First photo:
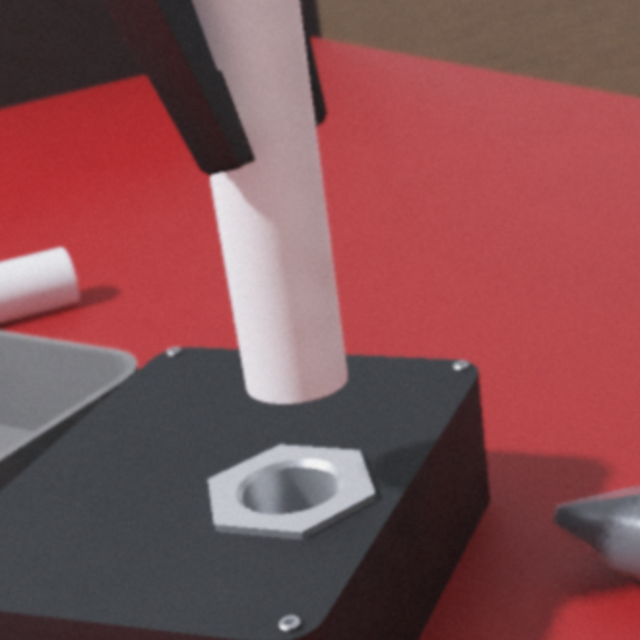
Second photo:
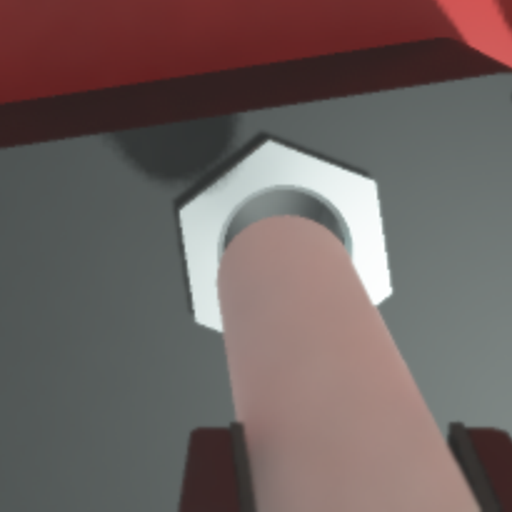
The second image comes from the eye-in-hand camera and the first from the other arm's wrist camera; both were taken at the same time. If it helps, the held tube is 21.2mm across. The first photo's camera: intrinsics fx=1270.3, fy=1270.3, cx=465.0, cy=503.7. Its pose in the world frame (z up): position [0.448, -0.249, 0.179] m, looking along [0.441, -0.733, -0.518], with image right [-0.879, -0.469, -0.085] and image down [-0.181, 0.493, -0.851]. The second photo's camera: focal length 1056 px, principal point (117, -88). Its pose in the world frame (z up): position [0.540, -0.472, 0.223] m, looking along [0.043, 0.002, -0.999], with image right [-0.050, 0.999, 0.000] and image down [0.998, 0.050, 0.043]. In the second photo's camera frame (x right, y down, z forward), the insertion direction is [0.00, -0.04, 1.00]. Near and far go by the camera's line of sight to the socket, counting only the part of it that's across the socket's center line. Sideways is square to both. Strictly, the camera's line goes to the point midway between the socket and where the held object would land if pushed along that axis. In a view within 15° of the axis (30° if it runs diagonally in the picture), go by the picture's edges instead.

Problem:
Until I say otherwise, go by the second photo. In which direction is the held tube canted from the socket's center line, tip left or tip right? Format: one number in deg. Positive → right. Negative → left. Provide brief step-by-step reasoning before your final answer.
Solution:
Tip at (286, 283)
50 mm back along its center line: (346, 471)
If it were straight, that would be at (361, 471)
The difference has a component of 13.8 px left
At about 9.5 px/mm, that's 13.8 / 9.5 = 1.5 mm
Its back end leans asin(1.5 / 50) = 2° that way, so its tip points right
So: +2
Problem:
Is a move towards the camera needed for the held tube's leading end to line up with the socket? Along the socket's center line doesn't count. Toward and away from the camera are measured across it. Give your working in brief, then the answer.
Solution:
The second photo: tip at (286, 283), socket at (285, 252)
The first photo: tip at (297, 381), socket at (289, 485)
Let g be the gap along the axis, d the offset away from the second photo's camera, and s the offset to the right in the second photo
s ≈ -1.9 mm
In the second photo it looks 4.2 mm out along the axis: 0.37 g + 0.93 d + 0.01 s = 4.2
In the first photo it looks 21.5 mm out along the axis: 0.87 g + 0.12 d - 0.47 s = 21.5
Solving: g = 24.4 mm, d = -5.2 mm
So: no
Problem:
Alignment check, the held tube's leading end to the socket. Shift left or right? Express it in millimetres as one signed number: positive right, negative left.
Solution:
+1.9
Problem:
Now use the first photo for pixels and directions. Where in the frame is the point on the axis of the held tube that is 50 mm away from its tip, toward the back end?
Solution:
(262, 144)
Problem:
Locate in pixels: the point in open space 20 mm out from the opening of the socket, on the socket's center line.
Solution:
(275, 405)
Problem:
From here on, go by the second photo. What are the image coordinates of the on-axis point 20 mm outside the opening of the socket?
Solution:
(305, 298)
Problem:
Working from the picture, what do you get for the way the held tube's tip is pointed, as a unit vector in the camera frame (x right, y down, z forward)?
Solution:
[0.03, -0.04, 1.00]
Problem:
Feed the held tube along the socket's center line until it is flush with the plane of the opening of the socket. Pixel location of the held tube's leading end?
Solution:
(263, 229)
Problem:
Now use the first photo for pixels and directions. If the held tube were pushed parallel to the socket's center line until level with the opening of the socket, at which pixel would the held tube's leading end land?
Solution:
(314, 480)
